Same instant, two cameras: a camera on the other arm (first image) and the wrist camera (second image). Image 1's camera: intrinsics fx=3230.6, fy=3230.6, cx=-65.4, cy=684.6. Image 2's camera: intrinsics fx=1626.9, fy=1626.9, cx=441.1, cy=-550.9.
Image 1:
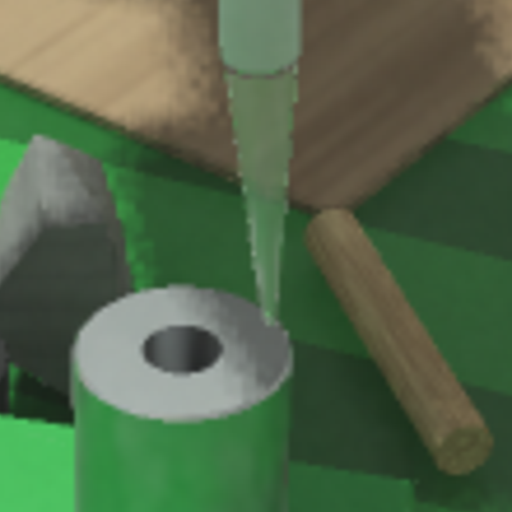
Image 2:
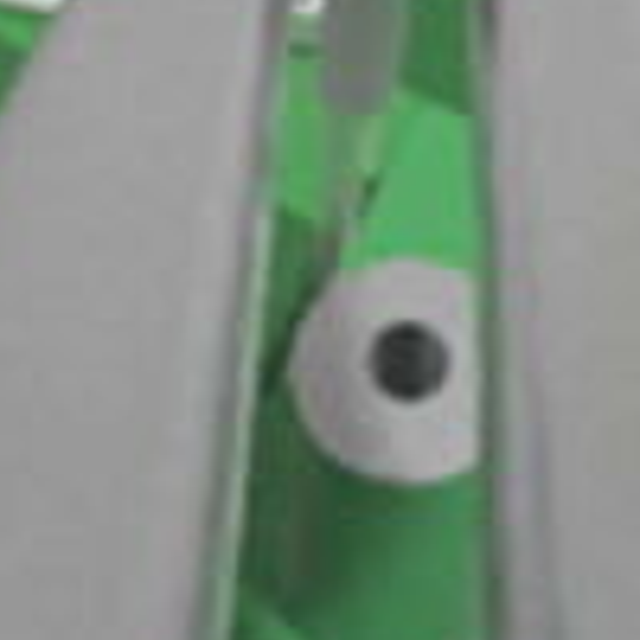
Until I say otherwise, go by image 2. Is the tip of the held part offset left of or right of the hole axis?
left
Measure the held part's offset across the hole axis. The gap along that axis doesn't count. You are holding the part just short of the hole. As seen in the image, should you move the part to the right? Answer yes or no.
Yes
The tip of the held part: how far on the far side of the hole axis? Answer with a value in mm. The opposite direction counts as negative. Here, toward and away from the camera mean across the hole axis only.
+2
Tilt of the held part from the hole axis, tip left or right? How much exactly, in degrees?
3° left
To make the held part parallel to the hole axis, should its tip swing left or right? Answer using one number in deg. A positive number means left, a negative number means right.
-3
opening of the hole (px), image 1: (182, 349)
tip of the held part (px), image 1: (269, 321)
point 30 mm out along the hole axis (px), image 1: (185, 77)
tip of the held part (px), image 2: (325, 298)
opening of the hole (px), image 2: (407, 360)
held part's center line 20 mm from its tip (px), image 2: (344, 152)
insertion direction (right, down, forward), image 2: [-0.06, 0.88, 0.47]
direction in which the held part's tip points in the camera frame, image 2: [-0.12, 0.87, 0.48]
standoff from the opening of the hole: 4 mm
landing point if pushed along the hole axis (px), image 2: (323, 329)
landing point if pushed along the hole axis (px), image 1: (267, 359)
